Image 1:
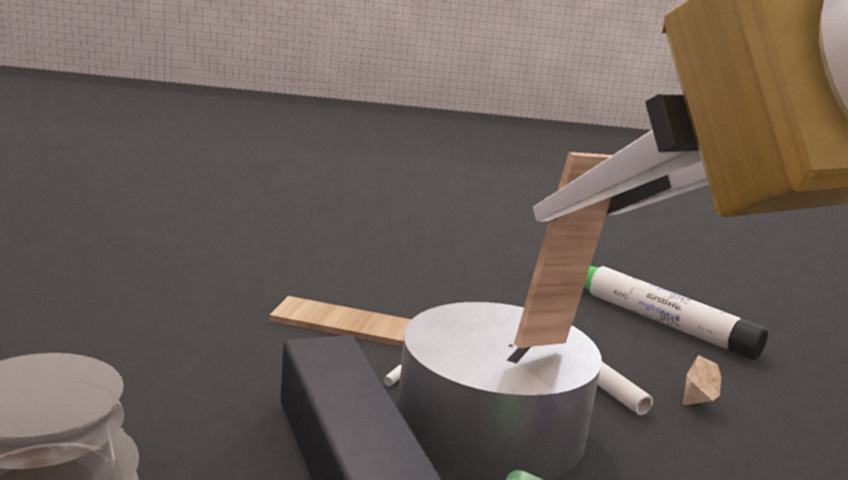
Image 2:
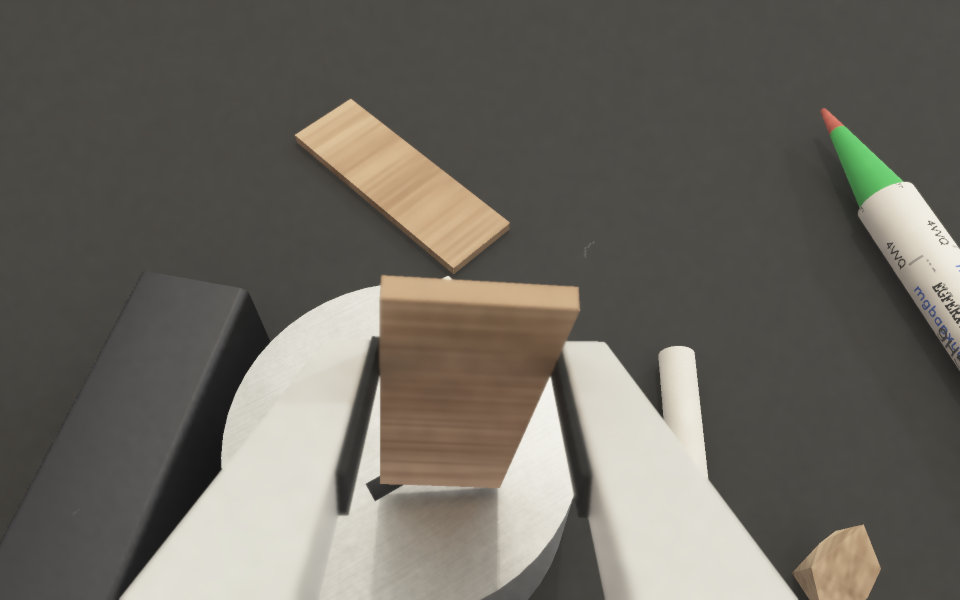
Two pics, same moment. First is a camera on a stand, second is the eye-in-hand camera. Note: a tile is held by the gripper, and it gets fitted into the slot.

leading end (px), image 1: (540, 343)
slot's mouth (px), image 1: (522, 349)
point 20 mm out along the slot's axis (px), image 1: (529, 303)
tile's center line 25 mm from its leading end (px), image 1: (557, 286)
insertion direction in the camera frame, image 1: [-0.10, 0.93, 0.34]
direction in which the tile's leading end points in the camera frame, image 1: [-0.22, 0.92, 0.33]
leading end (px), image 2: (440, 478)
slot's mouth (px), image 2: (423, 462)
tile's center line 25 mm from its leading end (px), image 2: (449, 437)
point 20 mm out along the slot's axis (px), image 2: (417, 424)
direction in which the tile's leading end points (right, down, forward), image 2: [-0.11, 0.49, 0.87]
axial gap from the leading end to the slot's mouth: 4 mm
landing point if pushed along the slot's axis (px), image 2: (441, 485)
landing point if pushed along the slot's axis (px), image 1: (538, 353)
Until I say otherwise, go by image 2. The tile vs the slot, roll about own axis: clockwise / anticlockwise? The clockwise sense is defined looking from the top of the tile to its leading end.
clockwise
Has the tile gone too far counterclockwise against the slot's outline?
No
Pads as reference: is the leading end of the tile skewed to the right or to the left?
left
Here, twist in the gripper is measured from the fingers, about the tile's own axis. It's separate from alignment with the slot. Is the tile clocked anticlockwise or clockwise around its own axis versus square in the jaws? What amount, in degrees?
0 degrees
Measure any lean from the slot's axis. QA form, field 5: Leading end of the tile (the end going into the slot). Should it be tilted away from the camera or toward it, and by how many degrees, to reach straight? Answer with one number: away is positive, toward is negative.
-4°
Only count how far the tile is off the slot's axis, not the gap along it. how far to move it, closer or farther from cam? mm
farther, 6 mm
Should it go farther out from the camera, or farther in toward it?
Farther out from the camera, 6 mm.
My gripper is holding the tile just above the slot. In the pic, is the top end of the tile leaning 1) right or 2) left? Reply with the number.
1
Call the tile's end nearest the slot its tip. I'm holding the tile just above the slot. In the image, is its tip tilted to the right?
No
